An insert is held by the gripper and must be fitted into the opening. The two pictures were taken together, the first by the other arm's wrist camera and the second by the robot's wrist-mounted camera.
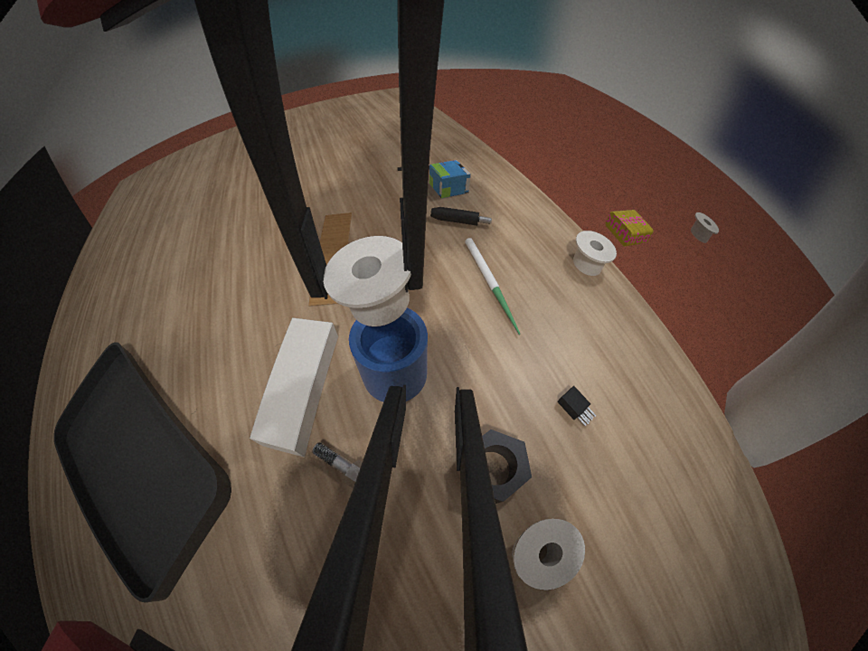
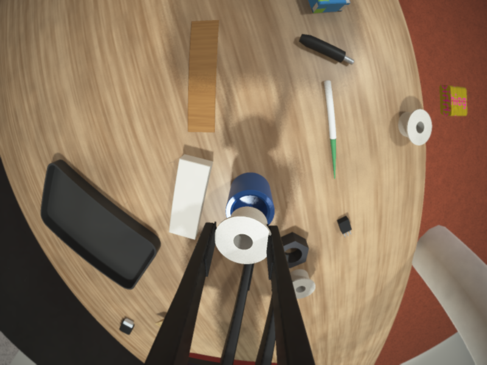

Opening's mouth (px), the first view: [387, 335]
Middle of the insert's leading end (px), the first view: [379, 300]
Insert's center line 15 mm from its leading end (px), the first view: [370, 278]
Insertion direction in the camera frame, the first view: [-0.03, 0.56, 0.83]
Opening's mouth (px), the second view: [250, 212]
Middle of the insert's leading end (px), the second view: [248, 223]
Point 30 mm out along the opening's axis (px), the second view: [250, 234]
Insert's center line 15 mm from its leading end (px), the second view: [244, 236]
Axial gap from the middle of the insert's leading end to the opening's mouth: 22.4 mm
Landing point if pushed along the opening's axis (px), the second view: [248, 208]
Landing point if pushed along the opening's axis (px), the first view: [384, 329]
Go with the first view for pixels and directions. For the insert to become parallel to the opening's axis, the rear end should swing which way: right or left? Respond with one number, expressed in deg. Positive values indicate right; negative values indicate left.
7.7
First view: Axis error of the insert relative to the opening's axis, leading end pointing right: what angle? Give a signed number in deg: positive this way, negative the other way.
7.7
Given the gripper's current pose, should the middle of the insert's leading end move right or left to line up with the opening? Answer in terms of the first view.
Right
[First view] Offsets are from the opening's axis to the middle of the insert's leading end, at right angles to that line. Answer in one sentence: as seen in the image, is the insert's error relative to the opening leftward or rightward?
Its error is leftward.
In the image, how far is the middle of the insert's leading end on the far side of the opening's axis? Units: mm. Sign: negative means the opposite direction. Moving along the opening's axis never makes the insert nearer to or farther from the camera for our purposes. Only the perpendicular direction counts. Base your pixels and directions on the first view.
3.8
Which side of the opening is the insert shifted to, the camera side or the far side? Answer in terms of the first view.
The far side, 3.8 mm.
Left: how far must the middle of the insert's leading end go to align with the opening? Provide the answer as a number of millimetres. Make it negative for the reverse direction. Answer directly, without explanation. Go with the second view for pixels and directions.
-1.3
